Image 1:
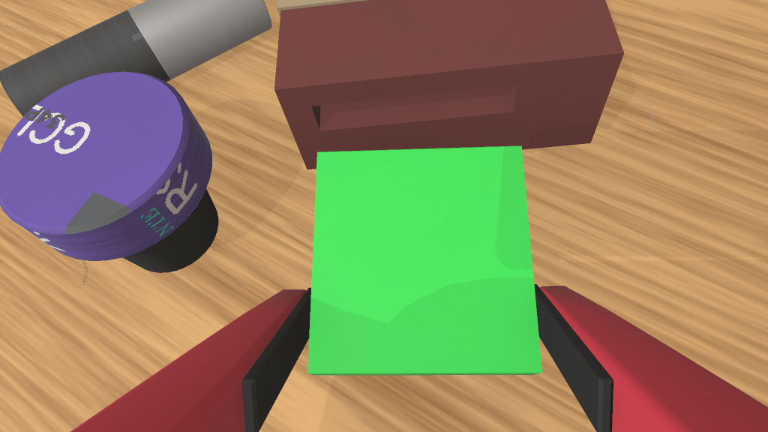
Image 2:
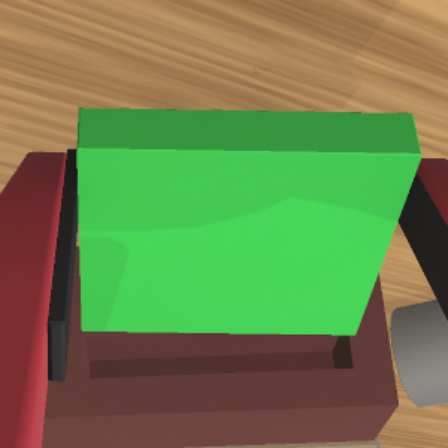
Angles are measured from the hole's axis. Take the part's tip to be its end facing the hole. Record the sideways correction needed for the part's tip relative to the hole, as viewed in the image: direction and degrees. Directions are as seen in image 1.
Left, 3°

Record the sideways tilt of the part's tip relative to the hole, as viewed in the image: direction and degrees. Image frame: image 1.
Right, 3°

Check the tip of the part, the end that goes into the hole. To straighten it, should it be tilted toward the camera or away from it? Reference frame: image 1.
Away from it

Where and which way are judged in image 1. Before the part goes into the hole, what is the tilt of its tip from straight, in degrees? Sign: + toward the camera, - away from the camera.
+10°

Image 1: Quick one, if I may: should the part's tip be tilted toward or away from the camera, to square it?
Away

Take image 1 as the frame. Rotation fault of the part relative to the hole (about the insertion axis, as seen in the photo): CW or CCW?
CW

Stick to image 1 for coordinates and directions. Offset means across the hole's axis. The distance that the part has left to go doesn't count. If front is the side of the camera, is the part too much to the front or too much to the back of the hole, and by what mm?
Too much to the back, 1.7 mm.
